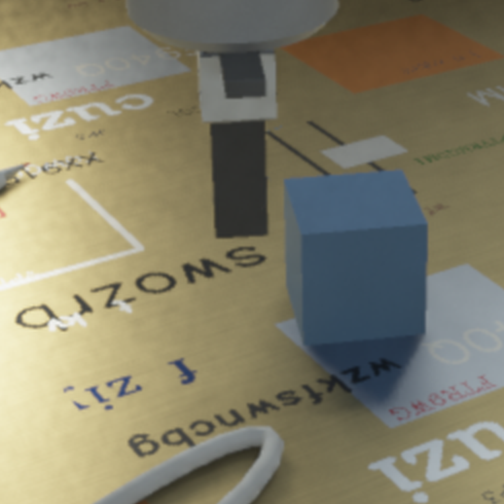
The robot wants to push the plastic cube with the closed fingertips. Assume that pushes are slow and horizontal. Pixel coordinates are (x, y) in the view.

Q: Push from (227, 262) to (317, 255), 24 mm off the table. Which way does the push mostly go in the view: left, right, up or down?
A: right

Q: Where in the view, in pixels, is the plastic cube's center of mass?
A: (353, 255)

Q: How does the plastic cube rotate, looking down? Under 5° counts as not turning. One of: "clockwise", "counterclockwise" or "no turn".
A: no turn
